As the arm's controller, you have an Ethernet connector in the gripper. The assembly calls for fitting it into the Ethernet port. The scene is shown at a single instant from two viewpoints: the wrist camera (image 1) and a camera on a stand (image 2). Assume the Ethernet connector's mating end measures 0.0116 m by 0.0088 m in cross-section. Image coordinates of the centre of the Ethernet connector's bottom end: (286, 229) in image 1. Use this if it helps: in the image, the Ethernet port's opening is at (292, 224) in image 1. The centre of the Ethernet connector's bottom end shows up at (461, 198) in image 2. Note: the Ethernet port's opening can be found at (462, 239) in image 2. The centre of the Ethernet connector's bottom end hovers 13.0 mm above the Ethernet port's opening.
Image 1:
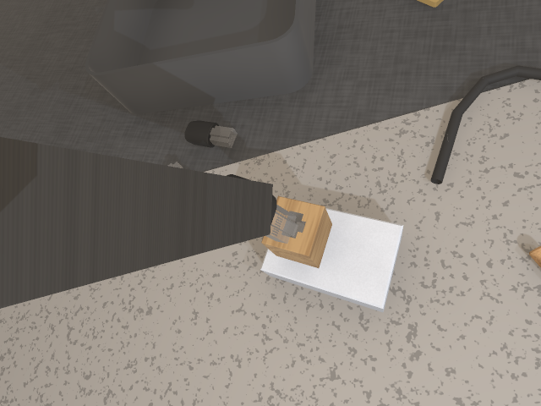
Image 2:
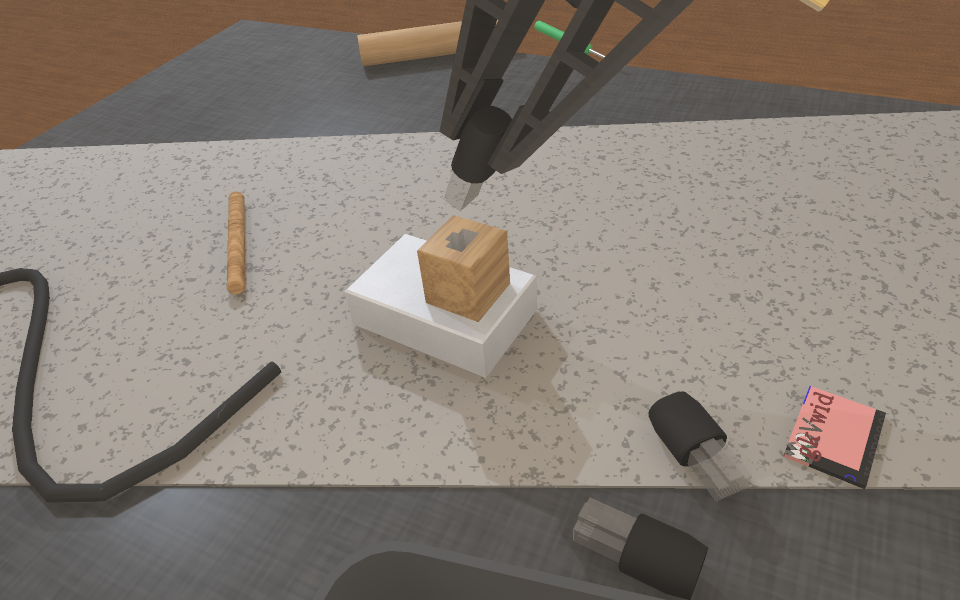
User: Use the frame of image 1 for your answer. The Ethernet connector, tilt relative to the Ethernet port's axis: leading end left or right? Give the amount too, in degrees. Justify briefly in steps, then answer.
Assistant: Leading end at (286, 229)
10 mm back along its center line: (270, 220)
If it were straight, that would be at (279, 221)
The difference has a component of 9.6 px left
At about 2.5 px/mm, that's 9.6 / 2.5 = 3.8 mm
Its tail end leans asin(3.8 / 10) = 22° that way, so its leading end points right
=> Right, 22°
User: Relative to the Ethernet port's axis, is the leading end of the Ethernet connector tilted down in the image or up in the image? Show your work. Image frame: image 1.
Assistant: Leading end at (286, 229)
10 mm back along its center line: (270, 220)
If it were straight, that would be at (279, 221)
The difference has a component of 2.3 px up in the image
At about 2.44 px/mm, that's 2.3 / 2.44 = 0.9 mm
Its tail end leans asin(0.9 / 10) = 5° that way, so its leading end points down in the image
=> Down
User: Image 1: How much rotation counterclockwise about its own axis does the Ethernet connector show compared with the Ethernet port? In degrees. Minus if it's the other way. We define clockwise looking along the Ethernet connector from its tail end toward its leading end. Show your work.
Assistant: Across its leading end, its midline runs from (282, 242) to (290, 216)
Matched to the Ethernet port, that would run from (282, 242) to (290, 215)
So it's rolled about 1° clockwise
=> -1
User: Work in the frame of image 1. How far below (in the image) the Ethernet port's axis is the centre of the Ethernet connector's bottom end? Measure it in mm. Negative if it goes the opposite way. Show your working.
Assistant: Leading end at (286, 229), Ethernet port at (292, 224)
Gap along the axis ≈ 13.0 mm
Pushed straight in, it lands at (294, 238)
Its miss has a component of 14.1 px down in the image
Scale that way ≈ 2.14 px/mm
Offset = 14.1 / 2.14 = 6.6 mm
=> 6.6
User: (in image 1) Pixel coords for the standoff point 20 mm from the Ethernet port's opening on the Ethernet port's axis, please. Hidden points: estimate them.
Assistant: (280, 208)
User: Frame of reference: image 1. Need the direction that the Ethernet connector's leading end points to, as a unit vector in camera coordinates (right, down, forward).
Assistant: [0.63, 0.38, 0.67]
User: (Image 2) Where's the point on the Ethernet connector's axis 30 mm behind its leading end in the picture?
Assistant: (487, 132)
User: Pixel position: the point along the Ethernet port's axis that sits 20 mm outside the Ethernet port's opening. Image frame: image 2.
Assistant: (457, 192)
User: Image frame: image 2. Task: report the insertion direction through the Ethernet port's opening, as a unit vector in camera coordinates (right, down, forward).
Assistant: [0.07, 0.74, 0.67]
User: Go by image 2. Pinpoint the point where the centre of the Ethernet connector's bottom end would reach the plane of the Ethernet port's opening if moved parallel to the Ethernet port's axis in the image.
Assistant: (464, 228)
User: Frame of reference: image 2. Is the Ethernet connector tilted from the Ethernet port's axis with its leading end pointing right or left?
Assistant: Left
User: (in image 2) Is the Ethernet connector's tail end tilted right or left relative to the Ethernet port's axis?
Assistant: Right
